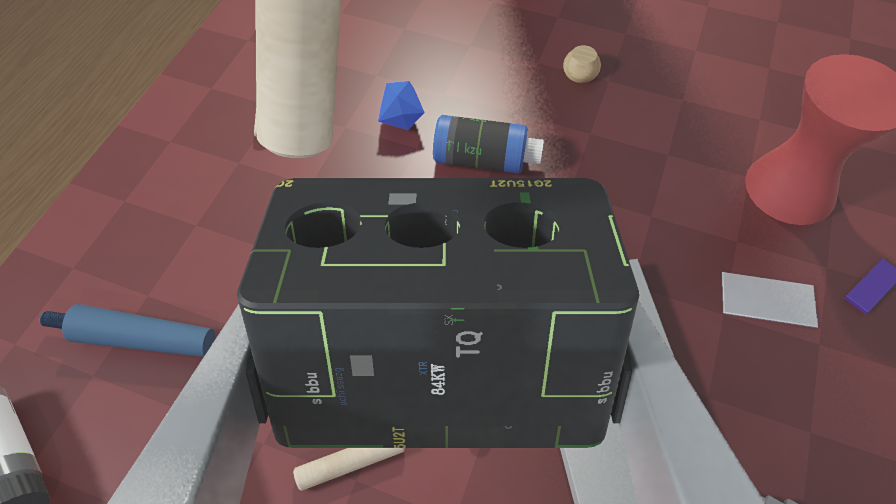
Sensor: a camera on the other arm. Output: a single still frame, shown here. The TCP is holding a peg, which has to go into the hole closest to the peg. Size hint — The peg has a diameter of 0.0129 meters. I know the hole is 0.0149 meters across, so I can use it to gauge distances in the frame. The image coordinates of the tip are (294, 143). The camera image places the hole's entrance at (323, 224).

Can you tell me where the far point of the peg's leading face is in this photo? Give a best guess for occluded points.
(293, 130)
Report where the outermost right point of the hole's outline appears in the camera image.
(361, 218)
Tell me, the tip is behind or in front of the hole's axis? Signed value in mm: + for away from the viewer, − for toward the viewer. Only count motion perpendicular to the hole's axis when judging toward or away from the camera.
-1
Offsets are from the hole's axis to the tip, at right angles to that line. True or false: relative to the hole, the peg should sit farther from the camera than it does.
True
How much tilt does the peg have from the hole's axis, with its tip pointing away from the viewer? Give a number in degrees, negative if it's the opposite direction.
-1
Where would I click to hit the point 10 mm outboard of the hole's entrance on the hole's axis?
(317, 180)
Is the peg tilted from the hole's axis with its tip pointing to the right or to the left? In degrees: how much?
Left, 9°
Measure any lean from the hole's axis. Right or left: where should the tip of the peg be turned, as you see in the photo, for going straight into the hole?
right
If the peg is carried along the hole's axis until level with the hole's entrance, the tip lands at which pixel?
(308, 228)
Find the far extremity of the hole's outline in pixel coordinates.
(319, 202)
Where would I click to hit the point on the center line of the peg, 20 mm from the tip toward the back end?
(297, 31)
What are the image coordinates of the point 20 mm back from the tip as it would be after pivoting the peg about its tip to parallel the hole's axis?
(276, 32)
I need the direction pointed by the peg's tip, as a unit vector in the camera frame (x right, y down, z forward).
[-0.15, 0.80, 0.57]
